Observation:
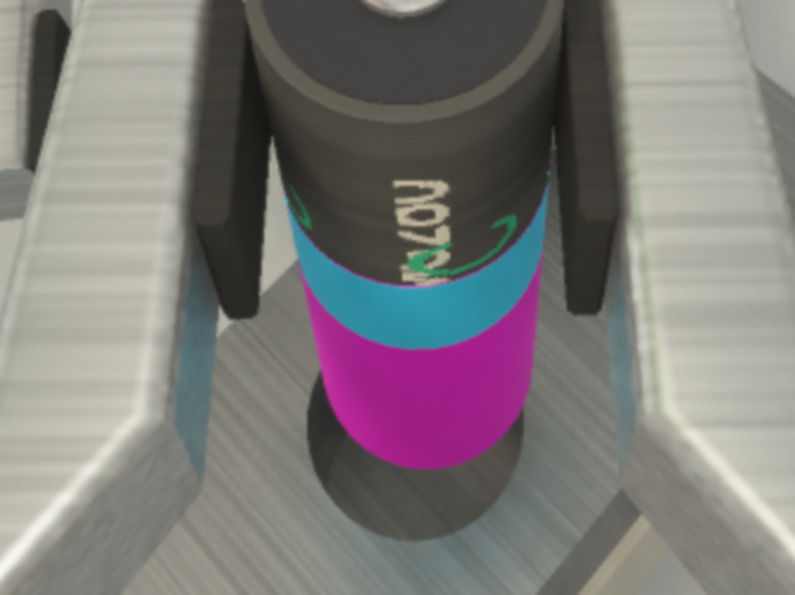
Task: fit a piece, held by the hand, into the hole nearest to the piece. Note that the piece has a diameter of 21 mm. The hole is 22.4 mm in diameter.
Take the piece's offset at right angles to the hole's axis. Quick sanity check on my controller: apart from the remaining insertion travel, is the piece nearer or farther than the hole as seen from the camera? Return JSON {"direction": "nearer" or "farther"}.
{"direction": "farther"}

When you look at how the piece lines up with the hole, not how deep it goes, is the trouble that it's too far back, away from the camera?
Yes

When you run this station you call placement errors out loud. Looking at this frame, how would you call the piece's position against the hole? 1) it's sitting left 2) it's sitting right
2
